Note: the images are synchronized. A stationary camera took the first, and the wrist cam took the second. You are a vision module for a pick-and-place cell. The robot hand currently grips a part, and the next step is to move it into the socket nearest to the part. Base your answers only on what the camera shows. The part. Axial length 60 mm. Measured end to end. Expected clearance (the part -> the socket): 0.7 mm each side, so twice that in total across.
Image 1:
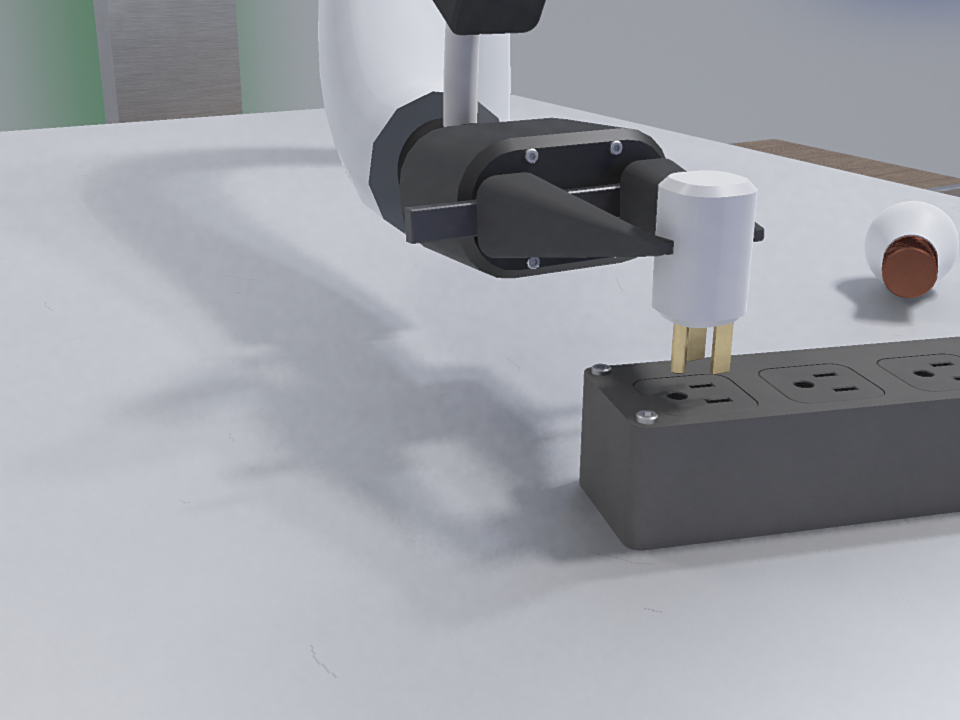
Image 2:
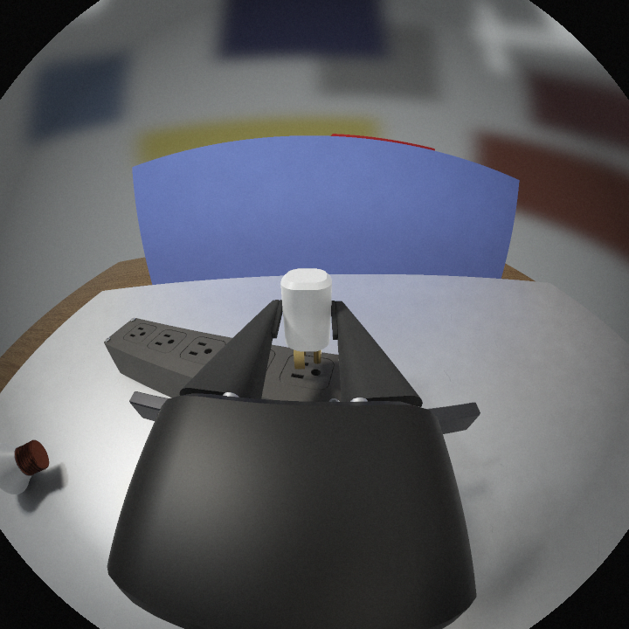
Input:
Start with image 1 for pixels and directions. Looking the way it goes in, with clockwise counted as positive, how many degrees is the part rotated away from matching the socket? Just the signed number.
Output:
-12
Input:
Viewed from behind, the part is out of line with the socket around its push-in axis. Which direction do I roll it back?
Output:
Clockwise
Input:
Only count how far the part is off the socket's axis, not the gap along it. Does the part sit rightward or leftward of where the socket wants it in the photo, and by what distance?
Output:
Leftward, 1 mm
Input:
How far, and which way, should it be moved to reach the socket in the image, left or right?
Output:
1 mm right
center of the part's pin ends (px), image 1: (693,368)
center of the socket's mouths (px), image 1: (694,394)
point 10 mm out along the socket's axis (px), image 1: (696,364)
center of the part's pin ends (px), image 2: (308,362)
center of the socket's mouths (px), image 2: (307,370)
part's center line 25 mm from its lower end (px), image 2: (307,330)
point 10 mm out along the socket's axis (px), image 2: (307,359)
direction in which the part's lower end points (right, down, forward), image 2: [0.00, 0.86, 0.51]
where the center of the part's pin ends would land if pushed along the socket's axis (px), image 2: (308,371)
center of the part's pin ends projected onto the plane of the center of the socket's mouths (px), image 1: (691,393)
